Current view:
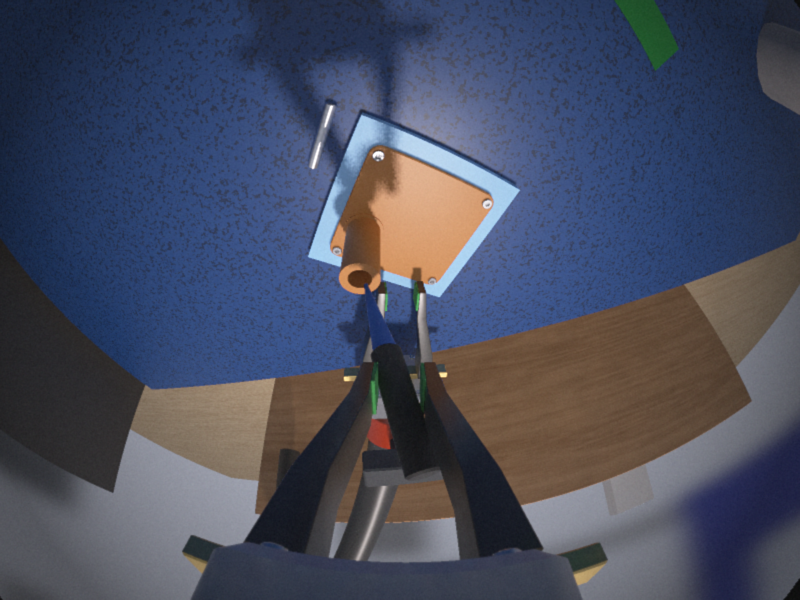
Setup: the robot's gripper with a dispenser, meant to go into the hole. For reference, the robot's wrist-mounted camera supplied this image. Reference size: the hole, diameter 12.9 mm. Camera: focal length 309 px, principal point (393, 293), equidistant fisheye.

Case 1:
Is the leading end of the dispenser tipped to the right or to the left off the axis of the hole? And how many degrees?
13° left

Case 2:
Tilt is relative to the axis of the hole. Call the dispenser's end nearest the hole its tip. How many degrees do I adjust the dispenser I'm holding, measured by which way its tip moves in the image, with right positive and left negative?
13°

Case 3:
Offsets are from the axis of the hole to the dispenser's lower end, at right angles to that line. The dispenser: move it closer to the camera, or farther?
Closer

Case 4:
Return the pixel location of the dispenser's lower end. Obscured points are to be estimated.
(365, 284)

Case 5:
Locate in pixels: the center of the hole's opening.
(359, 279)

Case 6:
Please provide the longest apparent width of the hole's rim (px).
25

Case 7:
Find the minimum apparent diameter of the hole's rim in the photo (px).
18

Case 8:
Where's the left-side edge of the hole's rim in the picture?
(347, 278)

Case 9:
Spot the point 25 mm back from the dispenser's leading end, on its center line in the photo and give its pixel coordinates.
(376, 320)

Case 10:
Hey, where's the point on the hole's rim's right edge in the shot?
(372, 280)

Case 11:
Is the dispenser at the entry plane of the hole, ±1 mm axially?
Yes

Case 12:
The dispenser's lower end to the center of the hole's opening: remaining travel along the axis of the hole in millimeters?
0.4 mm

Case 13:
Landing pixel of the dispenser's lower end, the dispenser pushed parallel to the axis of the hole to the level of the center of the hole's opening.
(365, 284)

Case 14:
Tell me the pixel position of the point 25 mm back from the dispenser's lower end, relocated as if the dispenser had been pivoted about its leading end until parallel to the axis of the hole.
(364, 322)
